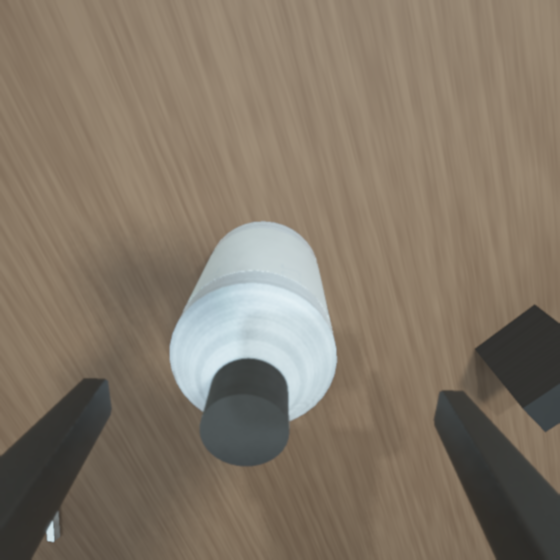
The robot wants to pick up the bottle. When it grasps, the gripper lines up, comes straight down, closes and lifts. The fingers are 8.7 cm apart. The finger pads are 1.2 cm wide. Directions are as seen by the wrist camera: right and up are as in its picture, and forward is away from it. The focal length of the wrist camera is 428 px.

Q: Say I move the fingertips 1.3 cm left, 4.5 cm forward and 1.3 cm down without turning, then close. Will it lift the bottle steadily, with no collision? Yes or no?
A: Yes

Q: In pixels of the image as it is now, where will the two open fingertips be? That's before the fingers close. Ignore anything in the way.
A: (122, 398) and (356, 406)

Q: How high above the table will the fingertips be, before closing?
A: 11.1 cm

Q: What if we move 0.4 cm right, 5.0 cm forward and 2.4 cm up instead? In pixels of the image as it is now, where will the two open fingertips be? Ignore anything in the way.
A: (172, 297) and (398, 305)

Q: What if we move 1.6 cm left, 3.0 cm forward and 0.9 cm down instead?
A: (98, 398) and (357, 407)

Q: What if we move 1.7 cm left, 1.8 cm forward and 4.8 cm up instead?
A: (77, 223) and (359, 233)

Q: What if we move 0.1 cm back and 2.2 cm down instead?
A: (108, 479) and (437, 489)

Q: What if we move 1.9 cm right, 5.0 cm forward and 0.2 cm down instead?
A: (212, 364) and (439, 372)

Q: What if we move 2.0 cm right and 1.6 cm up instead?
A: (186, 334) and (512, 345)
